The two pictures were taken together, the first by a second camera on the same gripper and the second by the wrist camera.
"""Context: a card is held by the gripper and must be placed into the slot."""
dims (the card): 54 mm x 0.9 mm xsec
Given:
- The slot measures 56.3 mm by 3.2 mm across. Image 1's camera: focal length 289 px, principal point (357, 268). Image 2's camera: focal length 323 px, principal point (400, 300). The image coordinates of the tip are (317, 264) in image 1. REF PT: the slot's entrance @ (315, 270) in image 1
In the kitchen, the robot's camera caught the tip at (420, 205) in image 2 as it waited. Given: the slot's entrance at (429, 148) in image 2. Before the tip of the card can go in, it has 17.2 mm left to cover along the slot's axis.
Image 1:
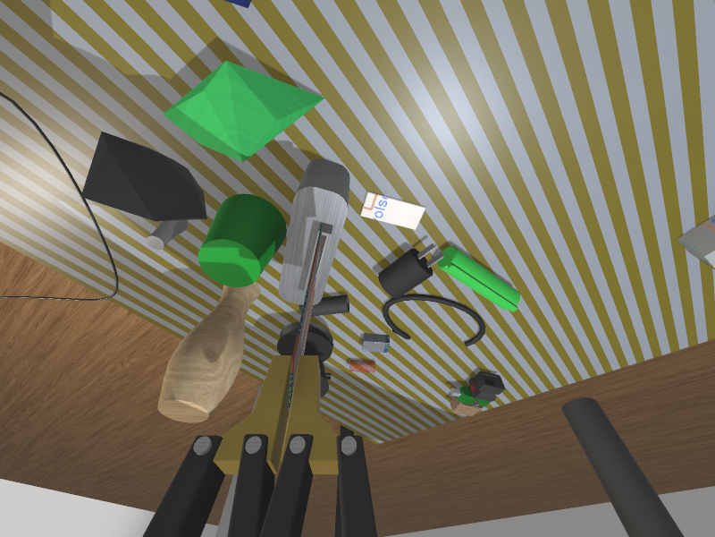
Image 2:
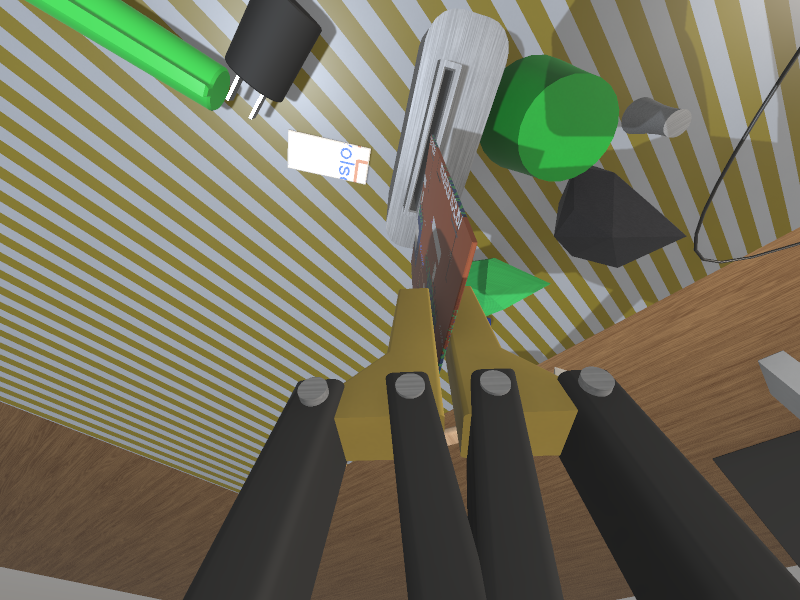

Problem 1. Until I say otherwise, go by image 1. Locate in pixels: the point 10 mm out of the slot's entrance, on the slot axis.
(313, 280)
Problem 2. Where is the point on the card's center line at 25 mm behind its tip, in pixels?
(311, 292)
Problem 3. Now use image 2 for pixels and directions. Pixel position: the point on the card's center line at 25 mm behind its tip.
(424, 231)
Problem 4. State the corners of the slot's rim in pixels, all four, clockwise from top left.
(445, 68), (453, 71), (416, 211), (409, 210)
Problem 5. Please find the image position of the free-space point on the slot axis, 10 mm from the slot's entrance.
(431, 153)
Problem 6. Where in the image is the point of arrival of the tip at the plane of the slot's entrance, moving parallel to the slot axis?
(418, 192)
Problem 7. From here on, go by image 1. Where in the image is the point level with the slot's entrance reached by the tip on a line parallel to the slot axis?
(320, 247)
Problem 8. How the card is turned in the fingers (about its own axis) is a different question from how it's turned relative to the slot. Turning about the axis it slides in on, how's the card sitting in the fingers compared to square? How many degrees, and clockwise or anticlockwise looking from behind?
10.1 degrees clockwise
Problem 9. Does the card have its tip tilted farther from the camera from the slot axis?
yes
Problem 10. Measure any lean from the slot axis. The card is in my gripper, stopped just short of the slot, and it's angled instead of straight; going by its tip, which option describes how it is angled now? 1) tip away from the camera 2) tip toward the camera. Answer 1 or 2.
1
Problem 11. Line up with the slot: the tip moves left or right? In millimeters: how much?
0.5 mm left
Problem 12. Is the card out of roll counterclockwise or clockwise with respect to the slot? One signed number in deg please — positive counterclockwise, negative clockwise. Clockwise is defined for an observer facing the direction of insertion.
+6.2
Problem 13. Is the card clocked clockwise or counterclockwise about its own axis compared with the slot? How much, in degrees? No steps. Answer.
6.2 degrees counterclockwise
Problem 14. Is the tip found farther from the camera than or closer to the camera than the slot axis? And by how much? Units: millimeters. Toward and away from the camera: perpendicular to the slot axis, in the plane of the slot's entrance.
19.0 mm closer
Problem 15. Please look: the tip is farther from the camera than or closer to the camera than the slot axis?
closer
